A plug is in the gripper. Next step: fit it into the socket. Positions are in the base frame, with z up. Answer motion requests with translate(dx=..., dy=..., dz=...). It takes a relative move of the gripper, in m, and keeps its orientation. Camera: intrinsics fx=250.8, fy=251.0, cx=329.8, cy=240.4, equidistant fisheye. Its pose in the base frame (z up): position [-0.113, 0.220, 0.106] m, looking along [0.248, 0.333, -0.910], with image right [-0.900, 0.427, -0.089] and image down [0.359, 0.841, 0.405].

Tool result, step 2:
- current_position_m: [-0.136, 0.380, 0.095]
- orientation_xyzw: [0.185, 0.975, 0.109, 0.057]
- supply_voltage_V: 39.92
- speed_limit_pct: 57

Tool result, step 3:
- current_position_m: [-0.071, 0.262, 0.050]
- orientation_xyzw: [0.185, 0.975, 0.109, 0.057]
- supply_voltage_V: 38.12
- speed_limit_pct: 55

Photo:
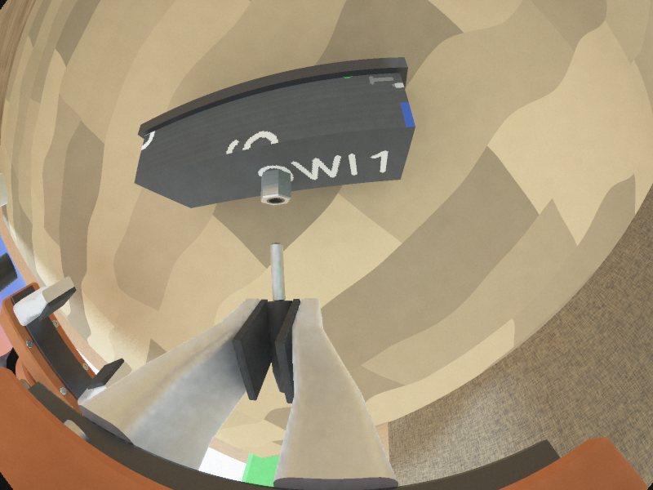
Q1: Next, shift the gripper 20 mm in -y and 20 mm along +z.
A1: translate(dx=0.000, dy=-0.020, dz=0.020)

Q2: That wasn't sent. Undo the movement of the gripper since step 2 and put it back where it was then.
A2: translate(dx=-0.065, dy=0.118, dz=0.045)

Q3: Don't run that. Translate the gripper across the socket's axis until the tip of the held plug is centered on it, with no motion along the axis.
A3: translate(dx=0.000, dy=0.000, dz=0.000)

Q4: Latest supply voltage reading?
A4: 38.12 V
